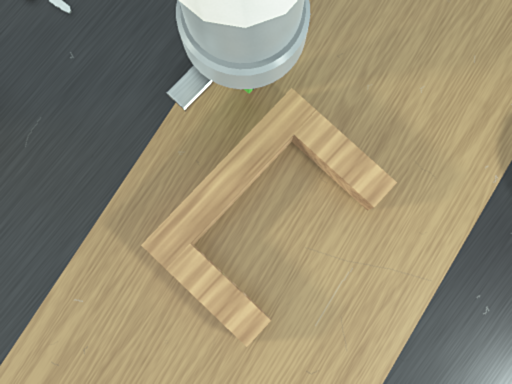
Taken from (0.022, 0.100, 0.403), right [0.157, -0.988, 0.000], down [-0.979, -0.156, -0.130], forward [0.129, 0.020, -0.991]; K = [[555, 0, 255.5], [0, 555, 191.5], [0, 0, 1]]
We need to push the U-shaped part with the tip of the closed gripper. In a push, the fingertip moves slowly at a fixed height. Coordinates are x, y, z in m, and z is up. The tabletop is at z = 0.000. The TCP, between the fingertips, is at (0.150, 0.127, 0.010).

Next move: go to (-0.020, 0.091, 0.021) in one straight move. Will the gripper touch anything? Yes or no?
Yes
